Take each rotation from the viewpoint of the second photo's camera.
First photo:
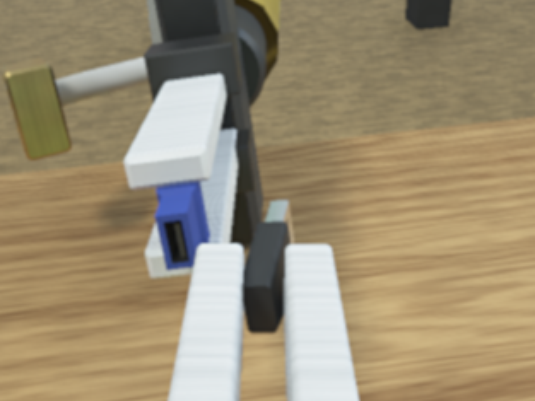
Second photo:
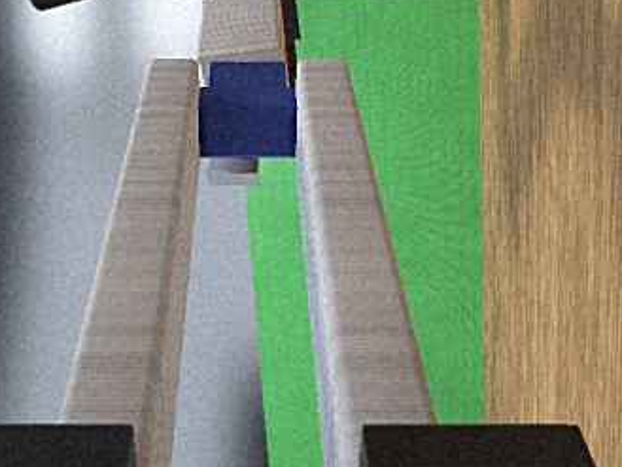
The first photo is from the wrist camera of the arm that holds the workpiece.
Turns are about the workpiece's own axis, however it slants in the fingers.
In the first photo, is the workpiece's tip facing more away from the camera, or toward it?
away
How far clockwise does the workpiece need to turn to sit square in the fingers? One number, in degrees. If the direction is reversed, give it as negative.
-8
